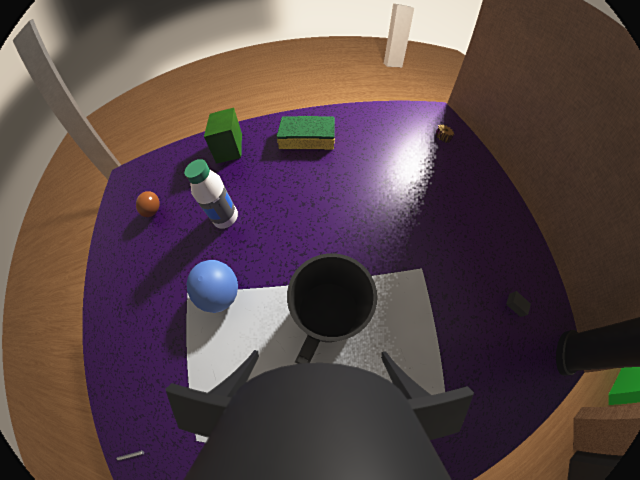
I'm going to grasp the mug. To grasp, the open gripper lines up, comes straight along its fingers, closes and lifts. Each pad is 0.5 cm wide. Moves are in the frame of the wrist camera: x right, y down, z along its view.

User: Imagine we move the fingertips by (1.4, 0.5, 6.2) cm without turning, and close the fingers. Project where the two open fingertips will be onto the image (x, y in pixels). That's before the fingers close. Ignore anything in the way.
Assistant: (292, 326) and (378, 326)

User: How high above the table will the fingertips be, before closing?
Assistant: 9.5 cm

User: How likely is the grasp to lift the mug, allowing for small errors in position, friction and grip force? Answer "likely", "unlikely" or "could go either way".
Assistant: unlikely

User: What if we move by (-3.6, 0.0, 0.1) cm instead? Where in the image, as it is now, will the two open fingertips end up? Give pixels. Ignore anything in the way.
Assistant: (206, 346) and (321, 356)

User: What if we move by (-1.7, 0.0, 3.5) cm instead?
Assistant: (247, 330) and (346, 334)

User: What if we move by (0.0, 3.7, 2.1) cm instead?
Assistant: (269, 382) and (370, 383)

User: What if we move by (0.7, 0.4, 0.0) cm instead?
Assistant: (270, 360) and (391, 359)

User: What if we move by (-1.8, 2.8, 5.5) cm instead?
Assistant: (256, 351) and (342, 354)

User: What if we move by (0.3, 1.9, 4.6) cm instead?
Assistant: (277, 347) and (369, 348)

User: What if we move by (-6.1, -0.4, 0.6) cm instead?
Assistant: (179, 333) and (281, 346)
